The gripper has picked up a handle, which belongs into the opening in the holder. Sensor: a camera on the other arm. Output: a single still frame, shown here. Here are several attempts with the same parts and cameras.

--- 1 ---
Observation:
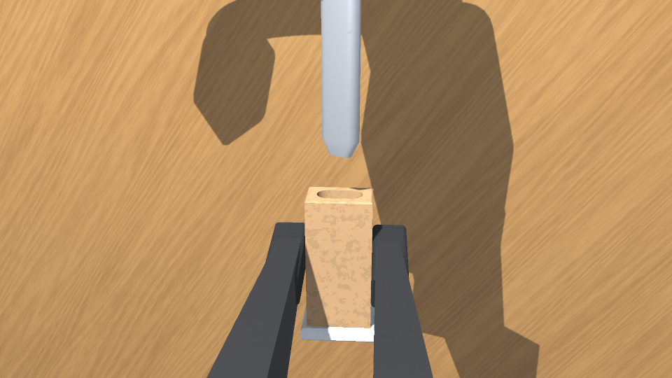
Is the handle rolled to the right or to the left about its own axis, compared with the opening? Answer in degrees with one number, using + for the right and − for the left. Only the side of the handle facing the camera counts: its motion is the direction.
-31

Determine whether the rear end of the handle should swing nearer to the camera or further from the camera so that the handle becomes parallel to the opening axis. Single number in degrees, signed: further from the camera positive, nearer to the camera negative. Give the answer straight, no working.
-1
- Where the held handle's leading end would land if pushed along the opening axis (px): (340, 196)
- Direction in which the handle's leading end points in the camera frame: [0.00, 0.94, 0.34]

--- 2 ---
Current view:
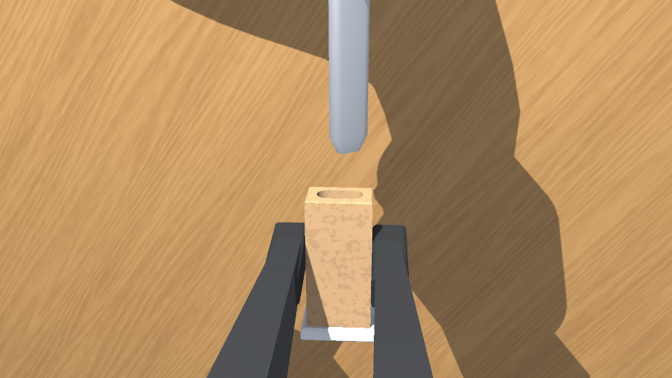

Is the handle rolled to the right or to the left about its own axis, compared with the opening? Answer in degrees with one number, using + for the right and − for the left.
32

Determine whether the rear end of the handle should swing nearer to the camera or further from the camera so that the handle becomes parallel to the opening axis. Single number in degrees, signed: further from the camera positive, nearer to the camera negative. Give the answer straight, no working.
4
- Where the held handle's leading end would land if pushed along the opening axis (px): (348, 193)
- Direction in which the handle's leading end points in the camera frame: [0.00, 0.91, 0.40]

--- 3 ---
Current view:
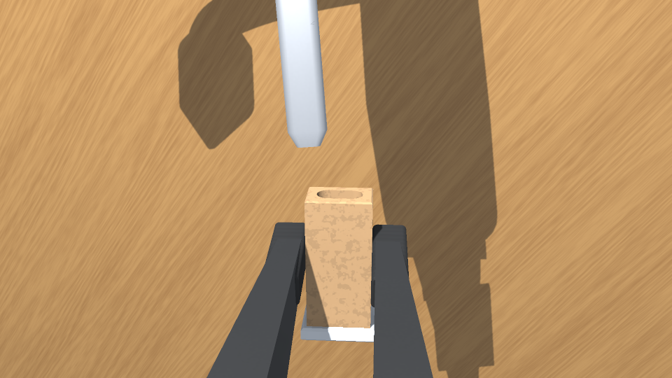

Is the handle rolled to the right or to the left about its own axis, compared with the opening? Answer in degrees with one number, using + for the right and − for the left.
-1

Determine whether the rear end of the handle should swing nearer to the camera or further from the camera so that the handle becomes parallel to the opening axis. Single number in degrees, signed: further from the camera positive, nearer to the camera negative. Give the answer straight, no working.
-8
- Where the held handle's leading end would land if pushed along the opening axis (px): (309, 188)
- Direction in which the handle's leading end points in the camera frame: [0.08, 0.98, 0.21]

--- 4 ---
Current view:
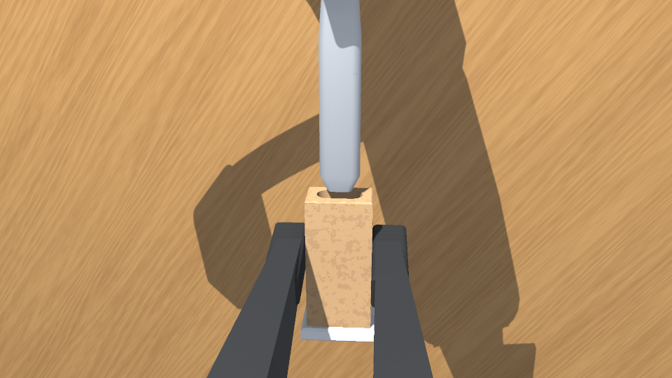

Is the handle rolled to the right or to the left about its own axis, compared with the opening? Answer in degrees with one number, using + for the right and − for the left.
0

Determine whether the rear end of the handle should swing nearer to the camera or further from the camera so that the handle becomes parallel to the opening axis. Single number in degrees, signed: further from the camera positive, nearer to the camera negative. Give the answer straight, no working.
0
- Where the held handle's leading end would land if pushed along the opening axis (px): (339, 194)
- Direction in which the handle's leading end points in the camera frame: [0.00, 0.94, 0.34]

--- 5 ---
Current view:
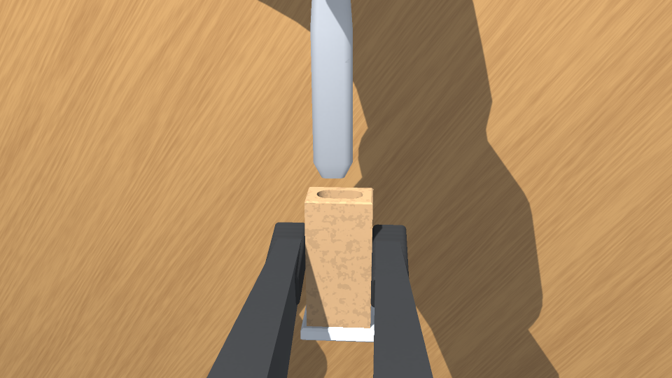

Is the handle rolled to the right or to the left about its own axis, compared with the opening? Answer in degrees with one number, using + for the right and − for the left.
1

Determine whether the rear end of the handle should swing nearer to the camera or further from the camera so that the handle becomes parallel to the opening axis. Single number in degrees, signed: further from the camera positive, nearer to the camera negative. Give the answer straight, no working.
0
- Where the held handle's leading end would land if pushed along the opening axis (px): (333, 188)
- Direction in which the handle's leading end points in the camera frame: [0.01, 0.94, 0.35]

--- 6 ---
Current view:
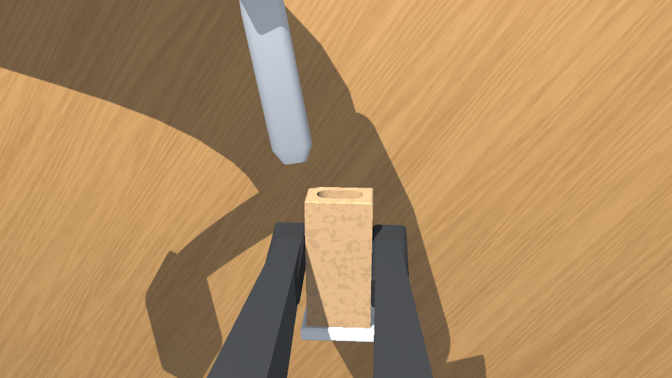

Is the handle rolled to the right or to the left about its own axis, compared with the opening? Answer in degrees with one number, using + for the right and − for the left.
2

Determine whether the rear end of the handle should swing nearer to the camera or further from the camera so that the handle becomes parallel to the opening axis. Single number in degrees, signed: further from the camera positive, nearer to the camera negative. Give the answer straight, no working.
4
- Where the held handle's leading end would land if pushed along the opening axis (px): (295, 194)
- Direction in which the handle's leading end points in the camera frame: [0.17, 0.90, 0.41]

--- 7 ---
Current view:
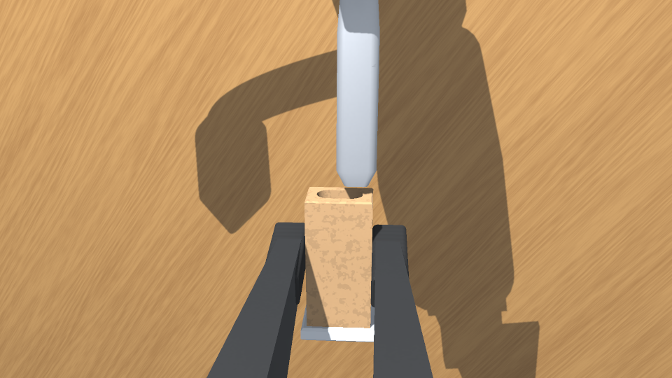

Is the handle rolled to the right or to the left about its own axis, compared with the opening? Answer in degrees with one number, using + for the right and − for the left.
1

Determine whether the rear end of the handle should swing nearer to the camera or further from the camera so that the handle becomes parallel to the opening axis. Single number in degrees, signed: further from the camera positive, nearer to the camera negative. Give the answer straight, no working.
-4
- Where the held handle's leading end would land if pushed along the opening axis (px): (355, 194)
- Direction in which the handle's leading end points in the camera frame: [-0.01, 0.96, 0.28]
